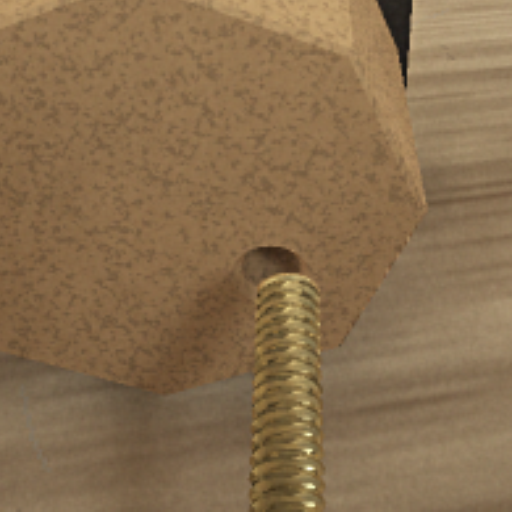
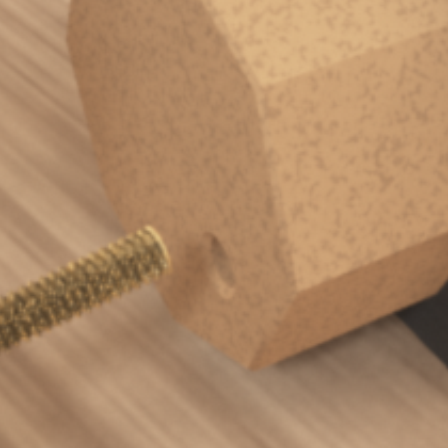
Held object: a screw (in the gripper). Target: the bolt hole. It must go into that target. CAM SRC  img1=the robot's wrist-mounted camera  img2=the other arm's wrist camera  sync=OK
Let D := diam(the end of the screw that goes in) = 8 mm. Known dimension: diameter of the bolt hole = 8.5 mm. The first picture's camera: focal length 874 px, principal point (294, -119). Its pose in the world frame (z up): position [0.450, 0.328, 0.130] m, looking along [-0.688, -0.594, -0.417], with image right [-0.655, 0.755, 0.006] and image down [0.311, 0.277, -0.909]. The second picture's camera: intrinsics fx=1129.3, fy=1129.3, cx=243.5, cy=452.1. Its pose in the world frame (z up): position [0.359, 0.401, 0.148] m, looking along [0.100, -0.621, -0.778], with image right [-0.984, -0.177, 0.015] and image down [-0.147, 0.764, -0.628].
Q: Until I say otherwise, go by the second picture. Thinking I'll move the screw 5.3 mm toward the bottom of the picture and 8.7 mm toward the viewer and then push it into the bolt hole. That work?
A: Not yet. That move goes the wrong way. Swing the screw's back end 5° toward the top of the picture and 5° toward the viewer, pivoting on its leading end. Move the screw 5.3 mm toward the bottom of the picture and 8.7 mm away from the viewer. Then push it straight in.
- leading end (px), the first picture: (287, 290)
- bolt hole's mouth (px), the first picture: (270, 275)
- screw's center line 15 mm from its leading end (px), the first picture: (287, 417)
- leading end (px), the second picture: (159, 249)
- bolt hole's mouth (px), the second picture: (217, 265)
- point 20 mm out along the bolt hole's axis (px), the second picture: (103, 309)
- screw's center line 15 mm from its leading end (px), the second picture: (68, 293)
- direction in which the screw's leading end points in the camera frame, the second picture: [0.85, -0.46, 0.24]
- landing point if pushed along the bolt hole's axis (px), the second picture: (225, 224)
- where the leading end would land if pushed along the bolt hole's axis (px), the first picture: (288, 222)
